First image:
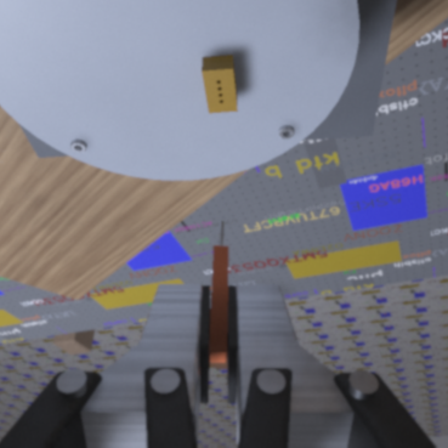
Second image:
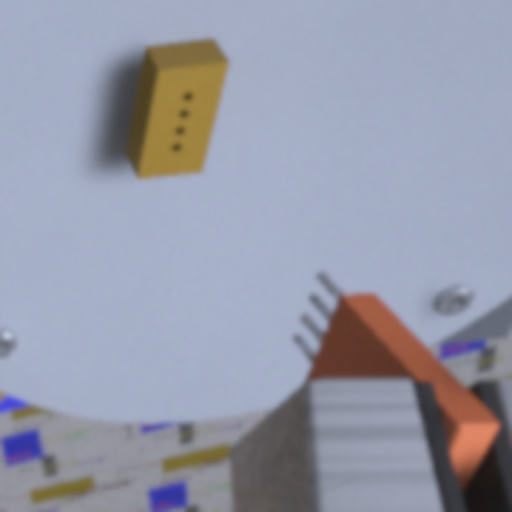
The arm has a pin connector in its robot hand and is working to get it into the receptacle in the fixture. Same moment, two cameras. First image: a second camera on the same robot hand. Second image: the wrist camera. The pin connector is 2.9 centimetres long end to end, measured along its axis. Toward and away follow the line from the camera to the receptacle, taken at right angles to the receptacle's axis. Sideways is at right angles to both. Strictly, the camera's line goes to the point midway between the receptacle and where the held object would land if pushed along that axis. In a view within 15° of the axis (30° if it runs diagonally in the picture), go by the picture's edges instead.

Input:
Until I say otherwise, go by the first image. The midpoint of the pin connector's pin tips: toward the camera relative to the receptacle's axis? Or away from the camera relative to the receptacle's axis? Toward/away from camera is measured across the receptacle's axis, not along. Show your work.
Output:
The first image: tip at [221, 228], receptacle at [220, 92]
The second image: tip at [308, 307], receptacle at [181, 123]
Let g be the gap along the axis, d the offset away from the first image's camera, and s the offset to the right in the first image
s ≈ 0.8 mm
In the first image it looks 32.8 mm out along the axis: 0.66 g + 0.75 d = 32.8
In the second image it looks 24.1 mm out along the axis: 0.6 g - 0.62 d - 0.5 s = 24.1
Solving: g = 45.1 mm, d = 4.1 mm
Answer: Away

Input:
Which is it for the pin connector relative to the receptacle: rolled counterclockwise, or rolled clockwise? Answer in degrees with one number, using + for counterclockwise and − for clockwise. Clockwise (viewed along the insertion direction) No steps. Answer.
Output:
-6

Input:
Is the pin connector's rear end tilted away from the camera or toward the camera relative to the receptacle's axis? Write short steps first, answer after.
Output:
If it were straight, the pin connector would be seen about 57° from end-on
It's seen about 65° from end-on
Its rear end leans 65 - 57 = 8° away from the camera, so its tip points toward the camera
Answer: Away
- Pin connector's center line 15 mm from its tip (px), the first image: [220, 289]
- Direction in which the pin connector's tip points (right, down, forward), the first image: [0.02, -0.84, 0.55]
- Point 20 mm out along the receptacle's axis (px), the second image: [228, 207]
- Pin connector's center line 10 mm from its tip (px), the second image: [351, 357]
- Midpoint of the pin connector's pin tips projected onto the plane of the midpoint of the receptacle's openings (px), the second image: [185, 94]
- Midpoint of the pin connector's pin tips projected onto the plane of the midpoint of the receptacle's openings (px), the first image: [222, 102]
